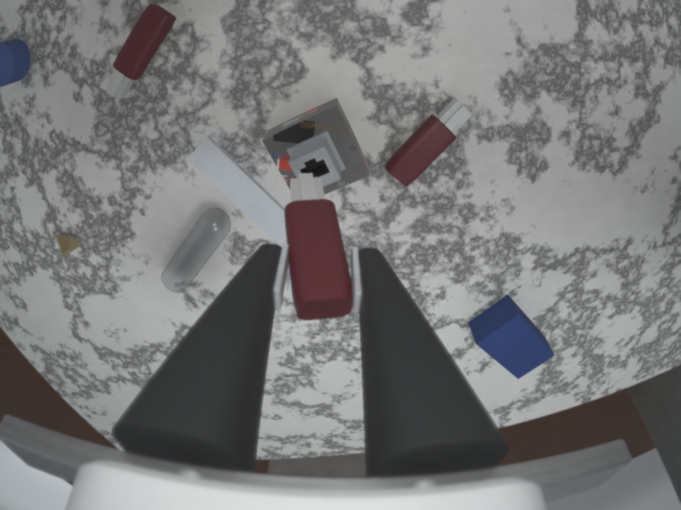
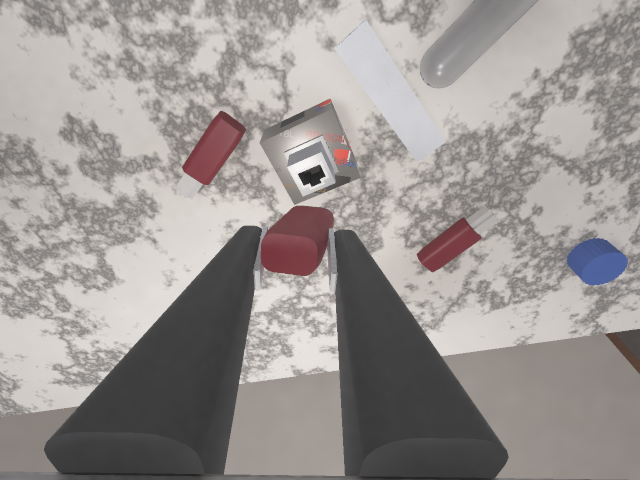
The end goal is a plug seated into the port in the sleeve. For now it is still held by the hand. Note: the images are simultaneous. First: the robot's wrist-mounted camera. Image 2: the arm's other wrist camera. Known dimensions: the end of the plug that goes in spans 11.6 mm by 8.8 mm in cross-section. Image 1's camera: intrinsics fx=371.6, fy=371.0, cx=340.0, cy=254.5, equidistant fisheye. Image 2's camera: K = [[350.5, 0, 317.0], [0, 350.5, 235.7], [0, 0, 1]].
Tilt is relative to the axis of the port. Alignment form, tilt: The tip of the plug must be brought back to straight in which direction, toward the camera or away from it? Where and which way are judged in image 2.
The tip must be brought back 18° toward the camera.
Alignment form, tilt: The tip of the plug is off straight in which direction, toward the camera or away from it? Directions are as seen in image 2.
The tip is off straight by 18° away from the camera.
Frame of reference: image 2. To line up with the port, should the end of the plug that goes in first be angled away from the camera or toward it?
toward
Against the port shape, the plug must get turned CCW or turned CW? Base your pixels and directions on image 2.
CCW
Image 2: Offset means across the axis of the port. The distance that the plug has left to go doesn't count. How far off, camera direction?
5.5 mm too far from the camera.
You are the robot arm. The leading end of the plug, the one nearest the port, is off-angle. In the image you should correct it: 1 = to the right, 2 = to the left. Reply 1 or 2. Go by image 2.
2
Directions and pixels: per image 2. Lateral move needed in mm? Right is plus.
-2.1 mm
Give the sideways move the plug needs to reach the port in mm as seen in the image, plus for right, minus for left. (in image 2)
-2.1 mm
